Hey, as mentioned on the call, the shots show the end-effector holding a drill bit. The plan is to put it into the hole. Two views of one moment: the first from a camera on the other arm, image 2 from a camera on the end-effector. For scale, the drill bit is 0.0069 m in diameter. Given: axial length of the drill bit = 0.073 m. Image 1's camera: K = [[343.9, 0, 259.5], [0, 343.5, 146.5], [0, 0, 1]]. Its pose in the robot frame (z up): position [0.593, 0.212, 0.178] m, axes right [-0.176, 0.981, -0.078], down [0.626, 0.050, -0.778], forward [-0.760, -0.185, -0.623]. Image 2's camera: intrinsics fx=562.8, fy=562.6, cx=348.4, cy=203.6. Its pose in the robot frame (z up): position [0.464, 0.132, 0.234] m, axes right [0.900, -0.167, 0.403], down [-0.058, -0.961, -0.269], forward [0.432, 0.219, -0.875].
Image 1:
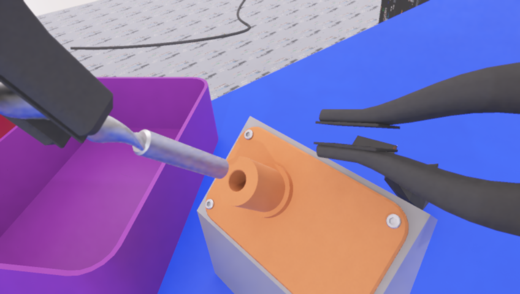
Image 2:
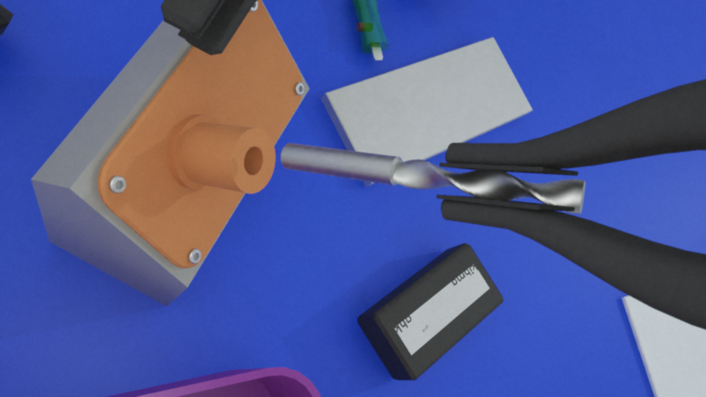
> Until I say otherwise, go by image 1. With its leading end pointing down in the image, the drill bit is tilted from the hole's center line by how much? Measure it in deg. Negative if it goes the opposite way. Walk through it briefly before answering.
Leading end at (221, 169)
50 mm back along its center line: (73, 119)
If it were straight, that would be at (73, 119)
The difference has a component of 0.0 px down in the image
At about 4.69 px/mm, that's 0.0 / 4.69 = 0.0 mm
Its rear end leans asin(0.0 / 50) = 0° that way
So: 0
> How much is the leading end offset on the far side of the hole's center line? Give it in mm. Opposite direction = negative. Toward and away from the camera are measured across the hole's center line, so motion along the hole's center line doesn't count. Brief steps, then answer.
Image 1: leading end at (221, 169), hole at (236, 180)
Image 2: leading end at (287, 155), hole at (254, 161)
Let g be the gap along the axis, d the offset away from image 1's camera, and s the offset downward in image 1
s ≈ -2.2 mm
In image 1 it looks 5.8 mm out along the axis: 0.63 g + 0.78 d + 0.01 s = 5.8
In image 2 it looks 8.1 mm out along the axis: 0.76 g - 0.21 d + 0.61 s = 8.1
Solving: g = 11.8 mm, d = -2.1 mm
So: -2.1
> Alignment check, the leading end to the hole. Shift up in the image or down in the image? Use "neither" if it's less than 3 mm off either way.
neither
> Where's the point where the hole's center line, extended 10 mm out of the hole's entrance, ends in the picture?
(219, 175)
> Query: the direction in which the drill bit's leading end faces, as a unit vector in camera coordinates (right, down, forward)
[0.55, 0.26, 0.79]
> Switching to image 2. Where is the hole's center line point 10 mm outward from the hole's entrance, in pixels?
(283, 165)
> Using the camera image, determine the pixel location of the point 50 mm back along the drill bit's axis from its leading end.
(469, 181)
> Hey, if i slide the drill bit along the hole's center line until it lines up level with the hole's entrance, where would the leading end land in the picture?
(252, 150)
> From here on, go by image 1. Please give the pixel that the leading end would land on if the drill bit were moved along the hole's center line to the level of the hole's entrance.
(243, 176)
